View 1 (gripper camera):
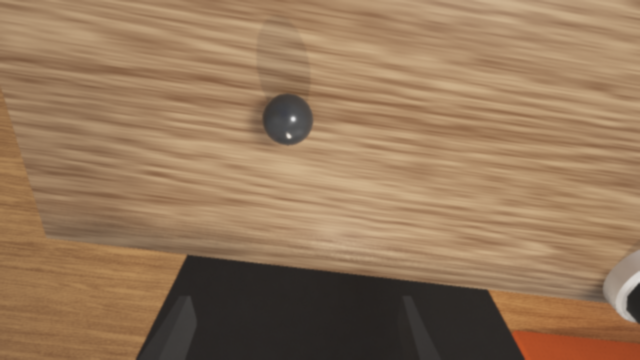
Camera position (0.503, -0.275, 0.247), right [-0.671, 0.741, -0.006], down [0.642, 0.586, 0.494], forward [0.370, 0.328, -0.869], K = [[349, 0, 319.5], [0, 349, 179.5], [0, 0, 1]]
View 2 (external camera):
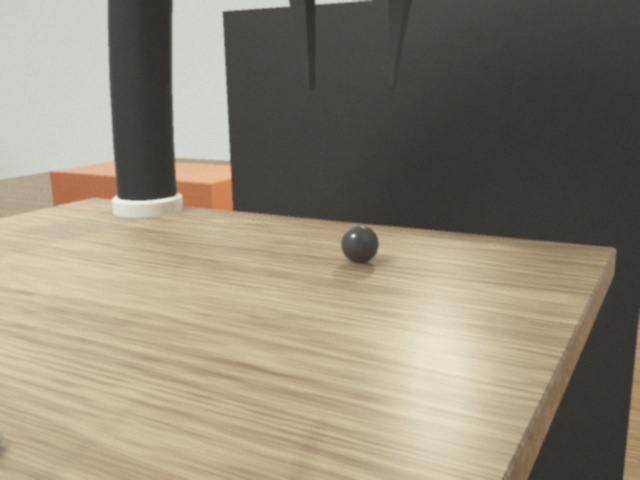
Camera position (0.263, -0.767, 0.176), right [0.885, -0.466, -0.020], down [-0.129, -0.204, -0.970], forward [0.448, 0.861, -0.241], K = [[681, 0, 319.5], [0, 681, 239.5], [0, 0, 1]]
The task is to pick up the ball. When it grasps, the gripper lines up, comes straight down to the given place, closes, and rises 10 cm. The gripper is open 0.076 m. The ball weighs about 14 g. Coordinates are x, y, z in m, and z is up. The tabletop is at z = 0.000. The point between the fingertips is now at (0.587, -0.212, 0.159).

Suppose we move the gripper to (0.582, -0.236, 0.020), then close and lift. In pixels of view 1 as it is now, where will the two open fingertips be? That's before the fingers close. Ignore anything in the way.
(232, 123) and (343, 122)

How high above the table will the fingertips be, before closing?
0.020 m

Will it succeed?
Yes

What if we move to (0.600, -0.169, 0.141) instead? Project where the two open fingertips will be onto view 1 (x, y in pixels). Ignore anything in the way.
(270, 333) and (433, 333)

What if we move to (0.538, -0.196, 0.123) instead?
(317, 197) and (498, 197)

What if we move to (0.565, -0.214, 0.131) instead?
(240, 224) and (425, 224)

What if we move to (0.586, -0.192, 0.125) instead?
(254, 269) and (416, 269)

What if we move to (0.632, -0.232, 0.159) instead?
(90, 341) and (280, 342)

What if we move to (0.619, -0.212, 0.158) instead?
(151, 348) and (339, 348)

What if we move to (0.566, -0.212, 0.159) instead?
(227, 276) and (447, 276)

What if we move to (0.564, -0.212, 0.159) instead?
(230, 273) and (452, 273)
